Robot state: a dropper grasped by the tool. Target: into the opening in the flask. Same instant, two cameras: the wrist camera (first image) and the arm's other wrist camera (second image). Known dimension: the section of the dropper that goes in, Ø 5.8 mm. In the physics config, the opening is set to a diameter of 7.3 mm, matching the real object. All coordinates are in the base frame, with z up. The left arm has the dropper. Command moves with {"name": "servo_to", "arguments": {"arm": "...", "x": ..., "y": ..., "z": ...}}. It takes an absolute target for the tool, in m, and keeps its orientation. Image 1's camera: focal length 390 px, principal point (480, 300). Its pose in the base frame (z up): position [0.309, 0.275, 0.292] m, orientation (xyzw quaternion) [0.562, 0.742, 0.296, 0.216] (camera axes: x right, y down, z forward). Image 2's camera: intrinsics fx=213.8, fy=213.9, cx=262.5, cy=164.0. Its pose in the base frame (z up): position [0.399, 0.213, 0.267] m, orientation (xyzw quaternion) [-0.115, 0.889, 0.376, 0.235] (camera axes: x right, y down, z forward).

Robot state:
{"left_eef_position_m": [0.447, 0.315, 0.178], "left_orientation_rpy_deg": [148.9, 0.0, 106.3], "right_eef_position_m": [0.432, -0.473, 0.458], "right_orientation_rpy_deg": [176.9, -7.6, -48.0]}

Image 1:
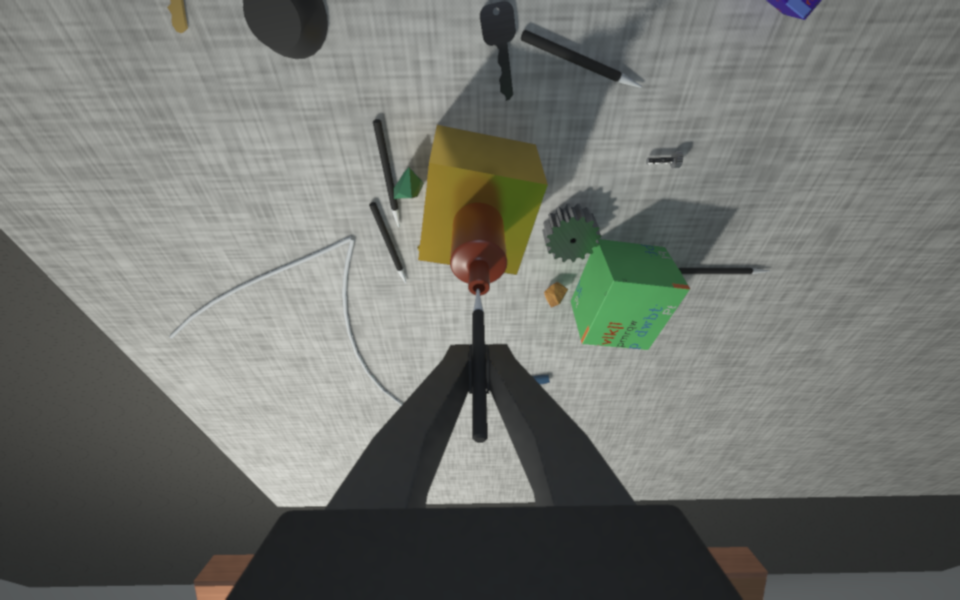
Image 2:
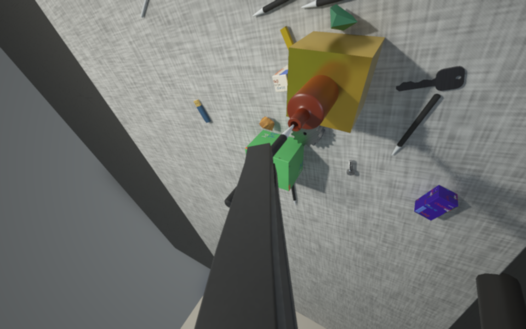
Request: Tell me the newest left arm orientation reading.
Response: [148.9, 0.0, 106.3]
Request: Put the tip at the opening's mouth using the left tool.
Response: {"name": "servo_to", "arguments": {"arm": "left", "x": 0.447, "y": 0.316, "z": 0.176}}
